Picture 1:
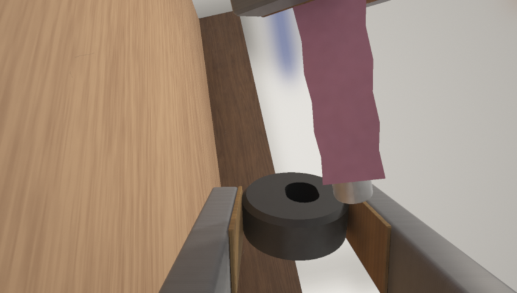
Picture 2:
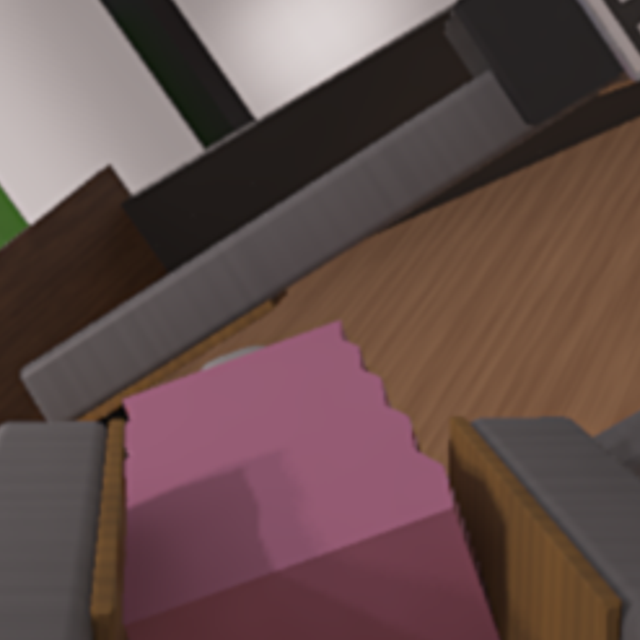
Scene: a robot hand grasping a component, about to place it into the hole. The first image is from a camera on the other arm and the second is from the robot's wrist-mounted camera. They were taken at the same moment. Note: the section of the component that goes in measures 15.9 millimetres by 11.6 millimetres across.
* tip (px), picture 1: (352, 191)
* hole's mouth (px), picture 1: (301, 191)
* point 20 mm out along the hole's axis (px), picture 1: (303, 146)
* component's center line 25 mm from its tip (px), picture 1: (341, 115)
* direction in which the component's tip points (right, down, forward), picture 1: [0.21, 0.94, 0.27]
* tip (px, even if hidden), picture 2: (243, 387)
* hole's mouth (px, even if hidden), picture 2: (146, 530)
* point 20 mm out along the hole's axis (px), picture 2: (137, 561)
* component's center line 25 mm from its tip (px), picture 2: (259, 443)
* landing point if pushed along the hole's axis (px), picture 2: (242, 379)
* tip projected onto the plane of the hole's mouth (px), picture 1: (349, 227)
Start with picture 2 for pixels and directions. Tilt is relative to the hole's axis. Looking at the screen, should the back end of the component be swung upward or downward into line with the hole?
upward
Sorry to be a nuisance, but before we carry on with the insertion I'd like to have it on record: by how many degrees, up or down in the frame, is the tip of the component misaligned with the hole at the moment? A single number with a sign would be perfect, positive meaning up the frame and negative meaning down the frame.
+11°
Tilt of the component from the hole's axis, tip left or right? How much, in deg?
4 deg left
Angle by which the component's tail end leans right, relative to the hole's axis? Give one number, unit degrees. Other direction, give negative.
4
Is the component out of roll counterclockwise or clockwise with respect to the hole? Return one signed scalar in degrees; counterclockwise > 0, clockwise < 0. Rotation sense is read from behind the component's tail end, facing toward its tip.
-12
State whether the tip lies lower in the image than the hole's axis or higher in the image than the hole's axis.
higher
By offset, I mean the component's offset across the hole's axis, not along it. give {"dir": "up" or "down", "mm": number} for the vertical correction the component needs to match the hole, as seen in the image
{"dir": "down", "mm": 23.9}
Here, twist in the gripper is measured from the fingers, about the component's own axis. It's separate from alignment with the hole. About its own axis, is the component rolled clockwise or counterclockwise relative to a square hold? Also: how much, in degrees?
20 deg counterclockwise
